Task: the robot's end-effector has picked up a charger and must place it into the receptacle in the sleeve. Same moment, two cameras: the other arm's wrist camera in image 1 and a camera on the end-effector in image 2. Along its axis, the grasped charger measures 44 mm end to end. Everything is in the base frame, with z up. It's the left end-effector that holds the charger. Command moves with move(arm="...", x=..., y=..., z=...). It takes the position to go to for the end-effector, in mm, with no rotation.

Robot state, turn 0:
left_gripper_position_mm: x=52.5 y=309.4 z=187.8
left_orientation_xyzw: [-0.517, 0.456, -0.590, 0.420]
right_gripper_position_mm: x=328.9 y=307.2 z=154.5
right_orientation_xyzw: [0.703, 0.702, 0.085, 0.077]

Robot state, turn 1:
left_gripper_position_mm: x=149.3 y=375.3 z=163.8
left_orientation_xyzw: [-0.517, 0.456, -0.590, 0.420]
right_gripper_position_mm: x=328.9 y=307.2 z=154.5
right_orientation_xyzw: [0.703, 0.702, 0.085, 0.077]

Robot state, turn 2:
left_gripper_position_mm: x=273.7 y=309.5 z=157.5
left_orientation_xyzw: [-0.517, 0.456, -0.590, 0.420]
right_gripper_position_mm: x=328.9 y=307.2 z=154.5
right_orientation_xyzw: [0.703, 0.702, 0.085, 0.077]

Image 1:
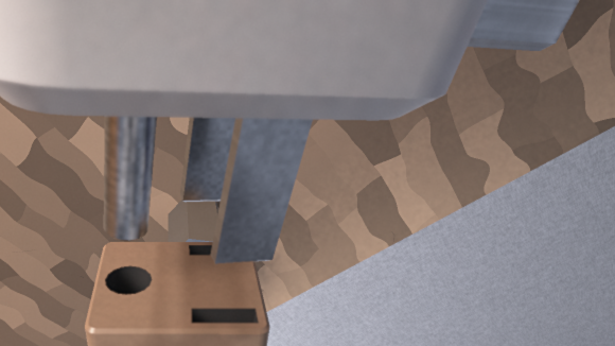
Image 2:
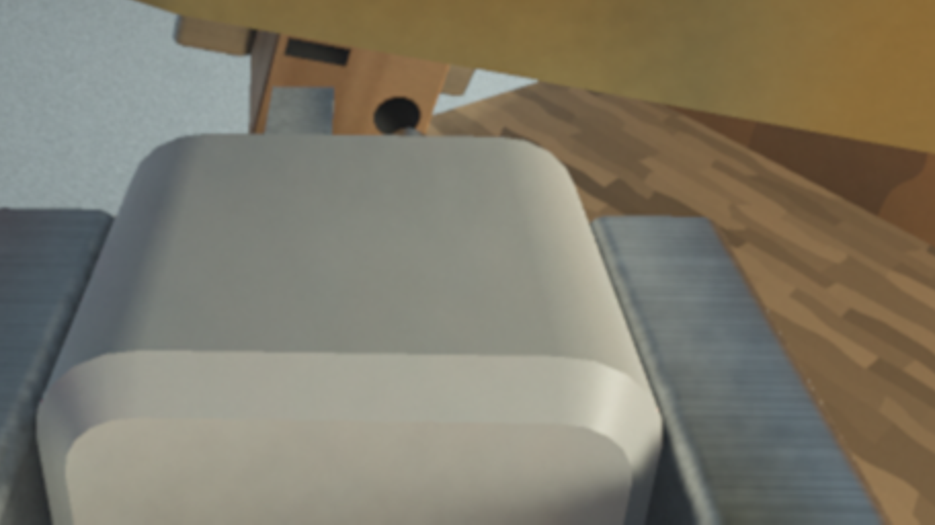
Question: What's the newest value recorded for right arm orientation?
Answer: [0.703, 0.702, 0.085, 0.077]
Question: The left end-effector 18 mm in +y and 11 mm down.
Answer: move(arm="left", x=273.7, y=327.5, z=146.5)
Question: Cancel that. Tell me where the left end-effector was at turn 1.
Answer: x=149.3 y=375.3 z=163.8
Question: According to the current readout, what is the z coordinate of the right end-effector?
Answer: 154.5 mm
